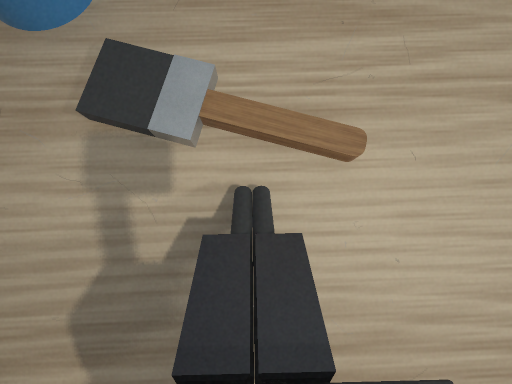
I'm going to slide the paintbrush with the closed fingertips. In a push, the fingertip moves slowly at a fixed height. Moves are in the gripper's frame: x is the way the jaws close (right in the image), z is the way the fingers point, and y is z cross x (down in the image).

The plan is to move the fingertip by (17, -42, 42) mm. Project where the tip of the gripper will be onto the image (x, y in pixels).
(278, 104)

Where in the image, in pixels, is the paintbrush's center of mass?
(199, 105)

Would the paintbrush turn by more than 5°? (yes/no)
yes
